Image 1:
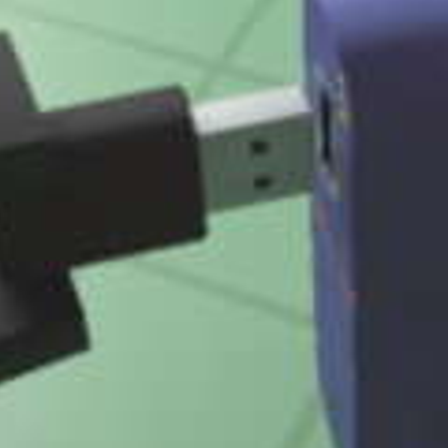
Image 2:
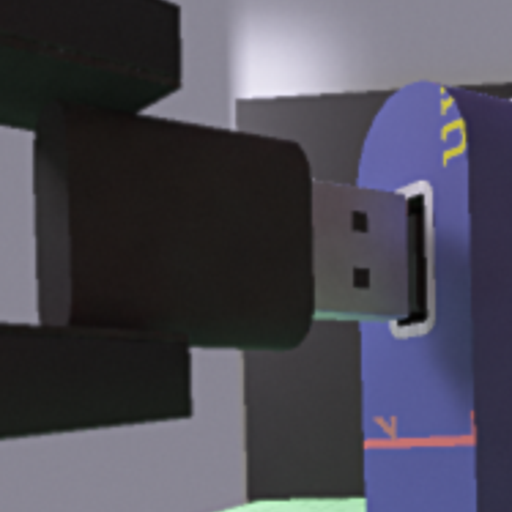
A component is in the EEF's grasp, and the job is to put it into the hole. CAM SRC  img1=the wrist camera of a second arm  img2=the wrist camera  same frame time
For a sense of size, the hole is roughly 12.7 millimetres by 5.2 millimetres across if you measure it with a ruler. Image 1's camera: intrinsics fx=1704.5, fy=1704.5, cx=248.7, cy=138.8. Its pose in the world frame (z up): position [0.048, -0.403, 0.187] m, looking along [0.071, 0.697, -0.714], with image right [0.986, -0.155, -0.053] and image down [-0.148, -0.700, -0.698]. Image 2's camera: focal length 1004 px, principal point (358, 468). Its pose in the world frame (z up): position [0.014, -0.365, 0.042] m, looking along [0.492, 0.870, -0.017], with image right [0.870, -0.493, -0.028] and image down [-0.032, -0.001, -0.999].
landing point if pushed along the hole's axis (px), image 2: (411, 261)

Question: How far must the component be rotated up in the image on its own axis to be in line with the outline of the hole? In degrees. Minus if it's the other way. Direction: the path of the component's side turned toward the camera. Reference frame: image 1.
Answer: 0
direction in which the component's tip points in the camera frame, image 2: [0.83, -0.03, 0.56]
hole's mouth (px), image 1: (326, 134)
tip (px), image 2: (395, 259)
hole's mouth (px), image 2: (410, 261)
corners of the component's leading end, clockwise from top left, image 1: (301, 82), (312, 112), (315, 193), (304, 163)
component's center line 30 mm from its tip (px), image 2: (100, 228)
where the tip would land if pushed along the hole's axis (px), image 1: (327, 134)
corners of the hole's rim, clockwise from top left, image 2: (393, 203), (425, 191), (428, 321), (397, 327)
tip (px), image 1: (308, 138)
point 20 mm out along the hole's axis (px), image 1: (138, 174)

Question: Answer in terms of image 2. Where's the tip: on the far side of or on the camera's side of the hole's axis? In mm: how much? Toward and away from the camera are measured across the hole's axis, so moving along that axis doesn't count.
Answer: camera's side, 0.1 mm
